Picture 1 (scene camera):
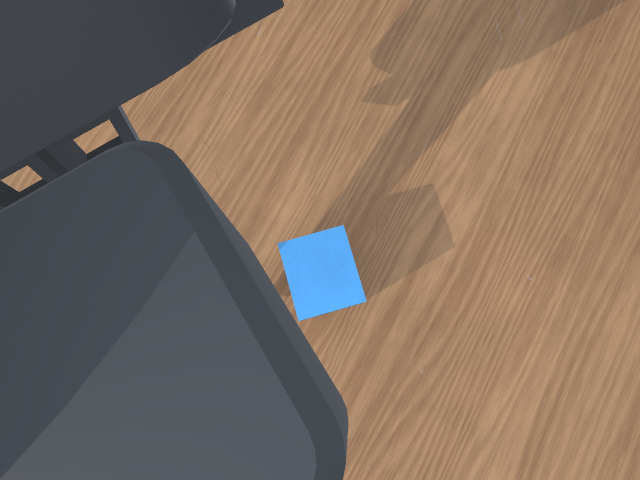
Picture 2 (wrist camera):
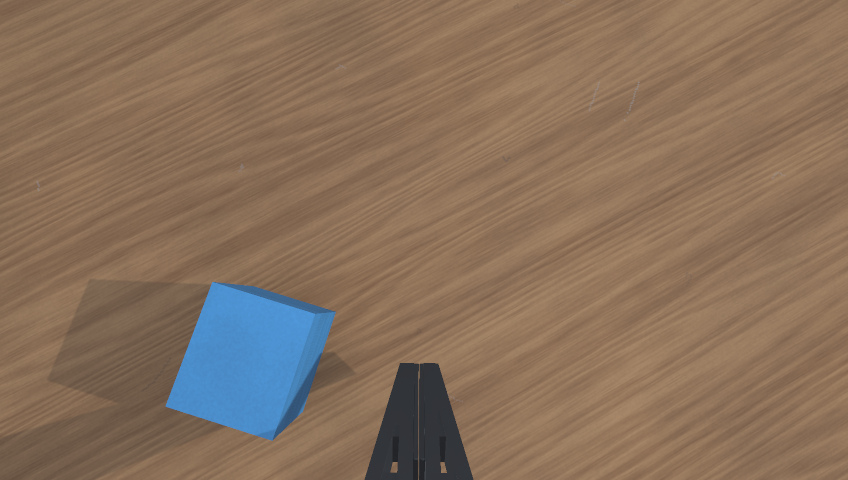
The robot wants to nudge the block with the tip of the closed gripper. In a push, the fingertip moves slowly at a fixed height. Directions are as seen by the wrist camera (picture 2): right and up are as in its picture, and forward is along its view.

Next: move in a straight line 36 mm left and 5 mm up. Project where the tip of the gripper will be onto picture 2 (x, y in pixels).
(287, 356)

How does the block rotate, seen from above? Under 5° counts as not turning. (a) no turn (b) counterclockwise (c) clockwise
a

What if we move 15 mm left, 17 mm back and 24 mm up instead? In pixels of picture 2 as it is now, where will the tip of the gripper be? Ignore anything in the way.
(352, 293)

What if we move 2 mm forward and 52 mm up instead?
(419, 185)
